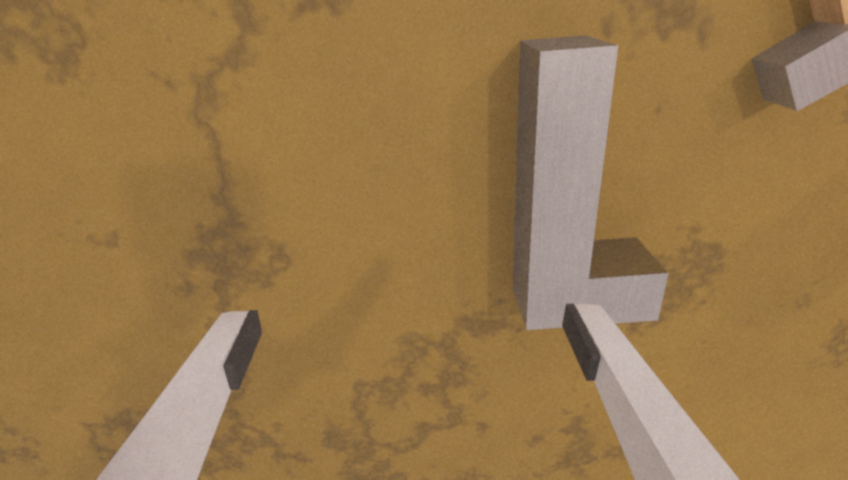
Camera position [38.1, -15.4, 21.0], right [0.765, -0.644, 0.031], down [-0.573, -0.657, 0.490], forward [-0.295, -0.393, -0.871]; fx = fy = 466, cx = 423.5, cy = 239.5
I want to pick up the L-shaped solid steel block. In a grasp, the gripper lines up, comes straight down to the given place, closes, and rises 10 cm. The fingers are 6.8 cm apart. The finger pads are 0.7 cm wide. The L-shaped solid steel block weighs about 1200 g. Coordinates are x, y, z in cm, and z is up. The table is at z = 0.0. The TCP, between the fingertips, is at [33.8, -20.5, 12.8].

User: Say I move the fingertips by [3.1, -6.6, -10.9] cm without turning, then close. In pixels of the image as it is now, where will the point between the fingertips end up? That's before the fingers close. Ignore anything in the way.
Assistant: [554, 217]

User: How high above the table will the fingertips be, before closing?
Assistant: 1.9 cm

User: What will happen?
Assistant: It's held firmly, and lifts cleanly.

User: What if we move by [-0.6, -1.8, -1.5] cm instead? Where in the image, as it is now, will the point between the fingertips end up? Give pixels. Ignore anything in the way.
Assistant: [437, 331]

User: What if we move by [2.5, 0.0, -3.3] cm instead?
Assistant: [481, 191]

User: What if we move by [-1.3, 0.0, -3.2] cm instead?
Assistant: [377, 271]

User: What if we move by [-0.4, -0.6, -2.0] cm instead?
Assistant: [416, 290]
